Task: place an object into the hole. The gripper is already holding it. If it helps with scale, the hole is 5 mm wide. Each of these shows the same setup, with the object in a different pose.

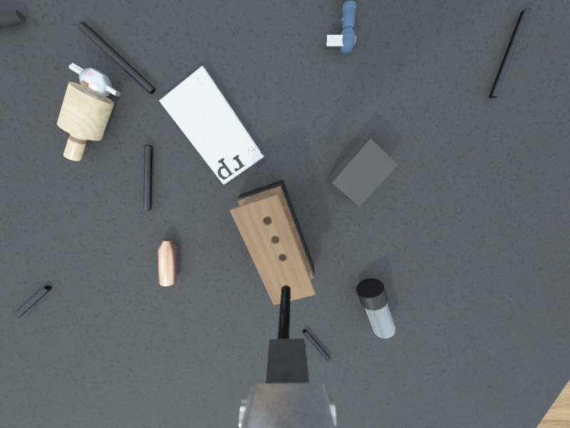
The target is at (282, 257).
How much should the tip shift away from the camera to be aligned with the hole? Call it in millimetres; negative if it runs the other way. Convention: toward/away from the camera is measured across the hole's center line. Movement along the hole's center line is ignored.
1
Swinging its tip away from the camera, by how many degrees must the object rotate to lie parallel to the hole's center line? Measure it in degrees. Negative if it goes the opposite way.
5.5
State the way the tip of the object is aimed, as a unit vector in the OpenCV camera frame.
[0.02, -0.44, 0.90]

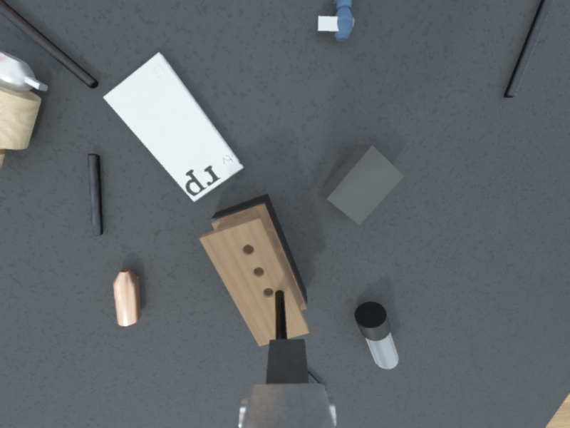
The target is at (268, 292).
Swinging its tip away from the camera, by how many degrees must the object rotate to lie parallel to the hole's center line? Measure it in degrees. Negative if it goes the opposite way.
0.8
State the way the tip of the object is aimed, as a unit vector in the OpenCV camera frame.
[-0.07, -0.37, 0.93]

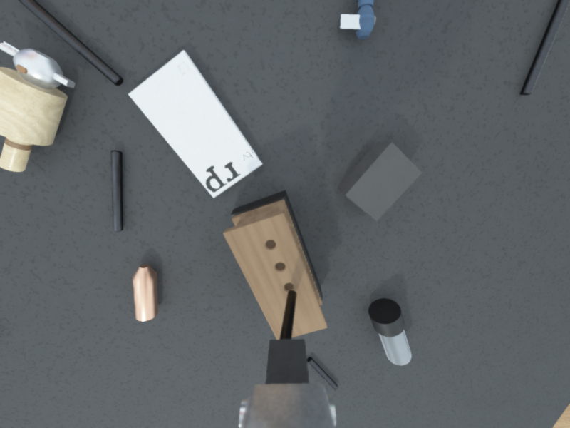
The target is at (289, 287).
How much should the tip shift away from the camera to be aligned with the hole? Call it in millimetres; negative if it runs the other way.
-2
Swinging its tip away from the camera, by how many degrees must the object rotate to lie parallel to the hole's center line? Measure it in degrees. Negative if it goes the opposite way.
0.5
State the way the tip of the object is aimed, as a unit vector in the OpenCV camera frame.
[0.11, -0.36, 0.92]

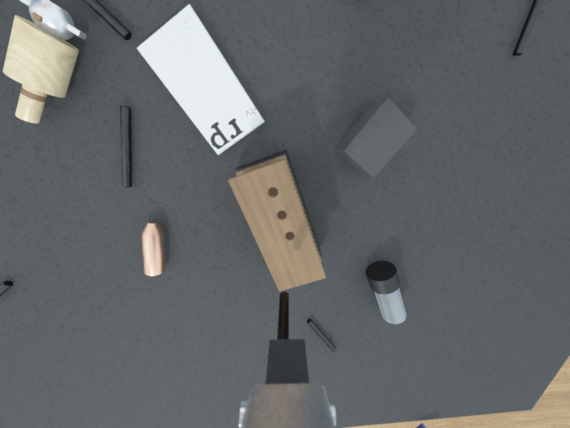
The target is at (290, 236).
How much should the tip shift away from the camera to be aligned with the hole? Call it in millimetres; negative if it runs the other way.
-24
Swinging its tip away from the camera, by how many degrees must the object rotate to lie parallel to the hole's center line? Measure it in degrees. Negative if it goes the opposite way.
-1.7
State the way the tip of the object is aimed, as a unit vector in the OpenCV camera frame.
[0.00, -0.35, 0.94]

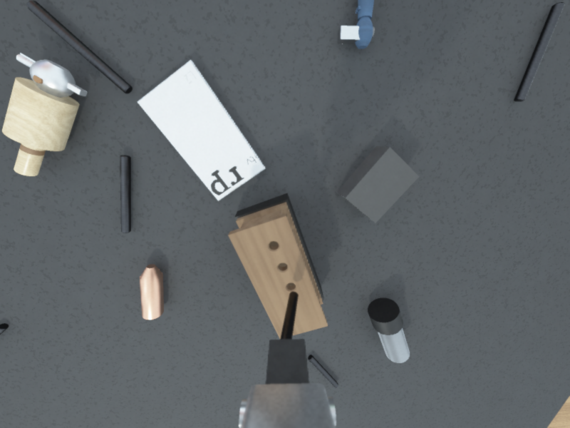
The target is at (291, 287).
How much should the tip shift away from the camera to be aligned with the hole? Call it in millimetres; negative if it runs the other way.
0
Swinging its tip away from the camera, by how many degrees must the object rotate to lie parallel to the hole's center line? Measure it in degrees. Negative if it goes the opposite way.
-0.8
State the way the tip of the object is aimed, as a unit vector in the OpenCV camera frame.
[0.14, -0.34, 0.93]

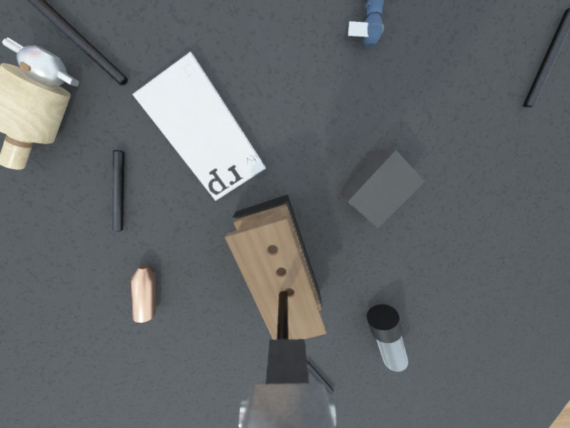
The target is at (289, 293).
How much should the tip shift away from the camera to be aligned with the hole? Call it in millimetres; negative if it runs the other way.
0
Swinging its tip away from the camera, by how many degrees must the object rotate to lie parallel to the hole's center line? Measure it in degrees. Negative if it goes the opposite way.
0.0
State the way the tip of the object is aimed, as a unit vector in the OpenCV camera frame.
[-0.02, -0.35, 0.94]

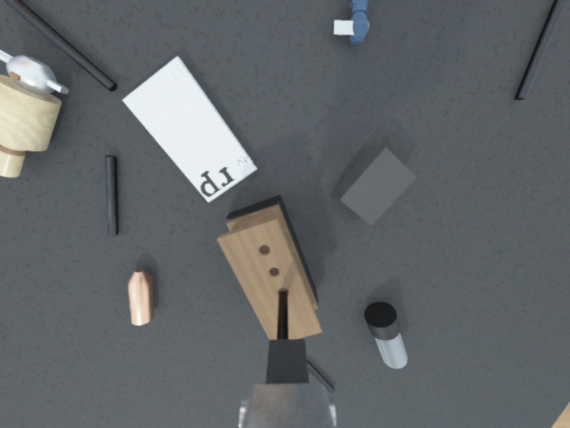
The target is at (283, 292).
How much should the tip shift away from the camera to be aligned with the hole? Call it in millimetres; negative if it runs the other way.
0
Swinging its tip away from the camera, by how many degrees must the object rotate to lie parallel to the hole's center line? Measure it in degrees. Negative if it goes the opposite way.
0.0
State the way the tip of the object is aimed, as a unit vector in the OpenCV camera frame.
[-0.02, -0.35, 0.94]

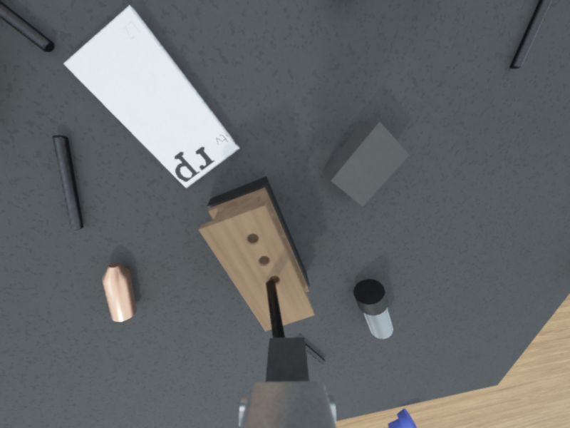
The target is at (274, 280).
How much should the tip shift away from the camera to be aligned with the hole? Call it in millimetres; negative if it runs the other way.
0
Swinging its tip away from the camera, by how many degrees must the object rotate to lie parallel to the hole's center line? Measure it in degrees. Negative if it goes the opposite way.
6.8
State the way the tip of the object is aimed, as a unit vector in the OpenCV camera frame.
[-0.20, -0.55, 0.81]
